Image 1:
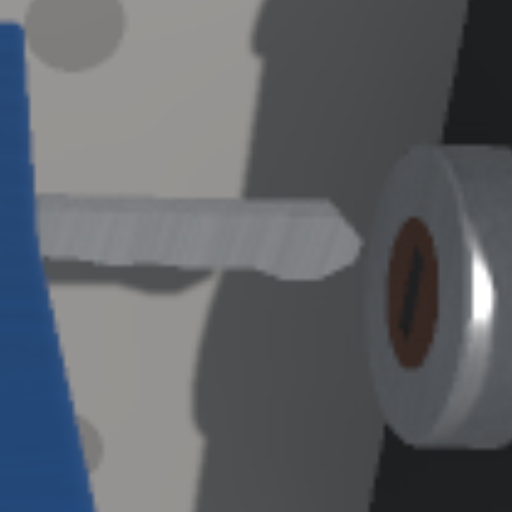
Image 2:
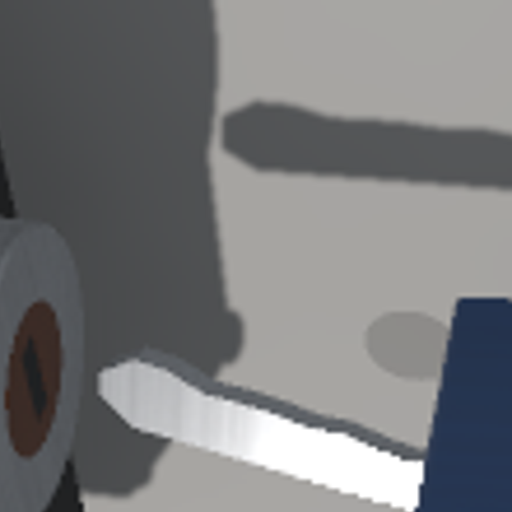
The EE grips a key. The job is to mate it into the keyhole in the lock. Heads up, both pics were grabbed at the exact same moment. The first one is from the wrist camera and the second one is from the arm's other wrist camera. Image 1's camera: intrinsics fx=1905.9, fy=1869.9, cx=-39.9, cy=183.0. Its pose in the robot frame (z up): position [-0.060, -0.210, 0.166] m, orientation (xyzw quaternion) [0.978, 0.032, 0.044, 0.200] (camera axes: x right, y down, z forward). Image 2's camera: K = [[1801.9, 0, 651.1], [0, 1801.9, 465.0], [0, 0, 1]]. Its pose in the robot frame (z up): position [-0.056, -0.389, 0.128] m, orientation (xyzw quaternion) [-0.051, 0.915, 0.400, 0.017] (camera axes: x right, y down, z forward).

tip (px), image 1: (353, 243)
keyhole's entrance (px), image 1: (411, 293)
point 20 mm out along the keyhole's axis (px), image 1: (180, 284)
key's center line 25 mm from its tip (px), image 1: (80, 238)
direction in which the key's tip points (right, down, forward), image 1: [0.96, 0.03, 0.29]
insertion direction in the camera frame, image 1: [0.99, 0.04, 0.10]
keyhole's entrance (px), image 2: (34, 379)
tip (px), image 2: (105, 375)
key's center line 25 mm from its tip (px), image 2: (381, 457)
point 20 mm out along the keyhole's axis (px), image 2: (273, 405)
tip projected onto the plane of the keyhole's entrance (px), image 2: (54, 370)
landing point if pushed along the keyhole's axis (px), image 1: (404, 245)
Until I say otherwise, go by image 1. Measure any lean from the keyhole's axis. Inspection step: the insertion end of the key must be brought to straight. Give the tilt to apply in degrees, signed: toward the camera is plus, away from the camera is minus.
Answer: 11°
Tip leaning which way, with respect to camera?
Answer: Away from the camera.
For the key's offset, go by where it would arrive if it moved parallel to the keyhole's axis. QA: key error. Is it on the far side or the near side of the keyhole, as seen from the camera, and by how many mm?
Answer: Far side, 2 mm
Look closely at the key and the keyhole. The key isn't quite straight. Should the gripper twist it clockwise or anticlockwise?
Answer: anticlockwise
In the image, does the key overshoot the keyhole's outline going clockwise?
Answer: Yes.
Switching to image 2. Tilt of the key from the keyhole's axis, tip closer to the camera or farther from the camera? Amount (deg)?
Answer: farther, 5 degrees
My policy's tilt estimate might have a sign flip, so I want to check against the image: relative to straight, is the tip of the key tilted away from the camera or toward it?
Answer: The tip is tilted away from the camera.
